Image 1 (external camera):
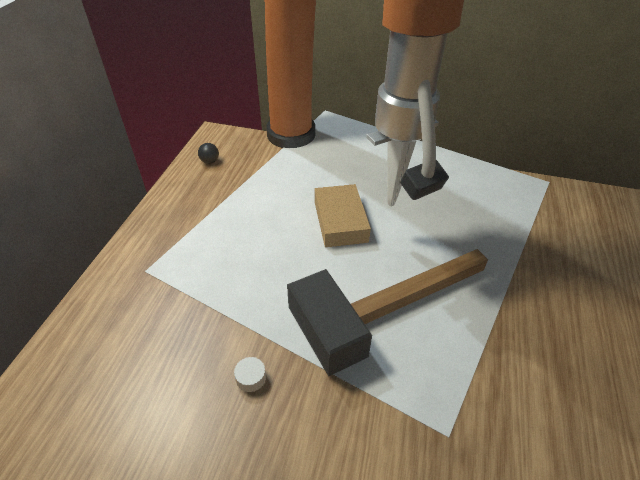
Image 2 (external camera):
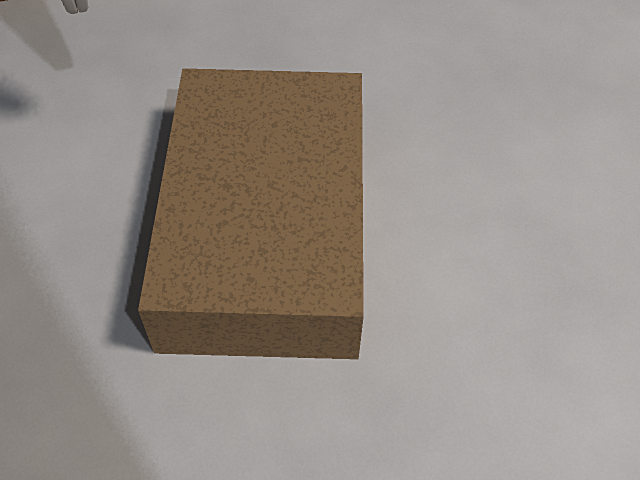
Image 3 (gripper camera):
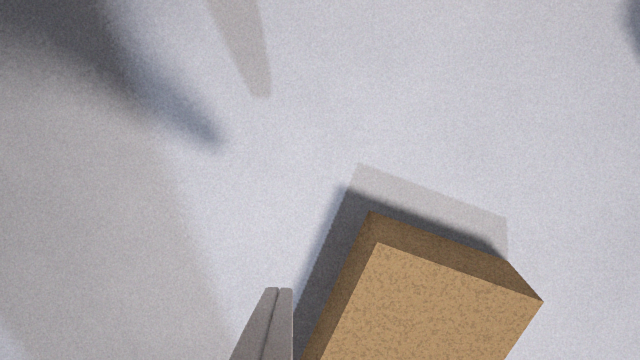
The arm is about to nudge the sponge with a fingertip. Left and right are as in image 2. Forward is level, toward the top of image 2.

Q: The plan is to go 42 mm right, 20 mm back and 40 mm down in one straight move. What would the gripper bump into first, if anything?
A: The sponge
